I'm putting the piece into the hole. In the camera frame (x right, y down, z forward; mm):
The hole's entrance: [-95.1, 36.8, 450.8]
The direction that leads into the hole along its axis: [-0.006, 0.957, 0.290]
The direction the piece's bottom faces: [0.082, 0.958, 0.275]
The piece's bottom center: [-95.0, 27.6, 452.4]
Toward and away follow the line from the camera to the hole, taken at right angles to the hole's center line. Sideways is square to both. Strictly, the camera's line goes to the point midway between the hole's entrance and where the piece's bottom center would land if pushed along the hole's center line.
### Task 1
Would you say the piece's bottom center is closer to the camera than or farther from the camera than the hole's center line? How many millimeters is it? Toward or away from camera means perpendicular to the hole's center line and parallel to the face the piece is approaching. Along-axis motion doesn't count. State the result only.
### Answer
farther, 4.1 mm
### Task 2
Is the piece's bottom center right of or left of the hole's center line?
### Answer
right
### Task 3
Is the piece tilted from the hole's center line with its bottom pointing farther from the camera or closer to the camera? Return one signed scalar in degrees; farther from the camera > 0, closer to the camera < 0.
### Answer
-2
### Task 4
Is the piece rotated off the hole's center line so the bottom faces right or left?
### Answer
right
